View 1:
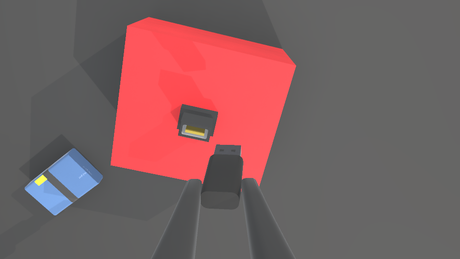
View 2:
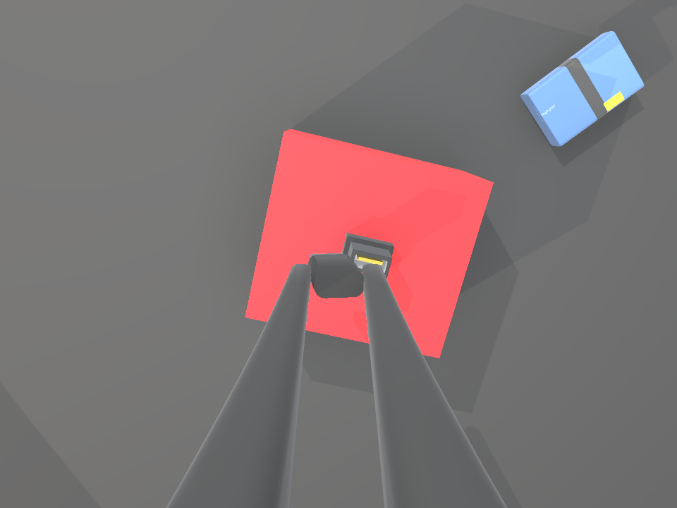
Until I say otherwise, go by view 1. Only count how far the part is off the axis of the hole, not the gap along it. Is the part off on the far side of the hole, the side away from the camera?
Yes
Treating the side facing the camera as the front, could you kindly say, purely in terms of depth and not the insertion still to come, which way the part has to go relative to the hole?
Toward the front
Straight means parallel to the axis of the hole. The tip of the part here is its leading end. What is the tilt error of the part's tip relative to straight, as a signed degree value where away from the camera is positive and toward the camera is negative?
-5°
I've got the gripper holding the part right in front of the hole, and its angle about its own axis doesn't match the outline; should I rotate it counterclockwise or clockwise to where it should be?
Rotate it 13° clockwise.
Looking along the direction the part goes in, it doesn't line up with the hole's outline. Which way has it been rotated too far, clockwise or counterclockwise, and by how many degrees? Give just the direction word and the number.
counterclockwise 13
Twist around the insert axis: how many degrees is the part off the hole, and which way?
13°, counterclockwise
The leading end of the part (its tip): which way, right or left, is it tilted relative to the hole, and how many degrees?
Right, 4°
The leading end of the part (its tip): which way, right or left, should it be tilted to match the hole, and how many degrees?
Left, 4°
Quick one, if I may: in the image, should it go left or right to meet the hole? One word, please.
left
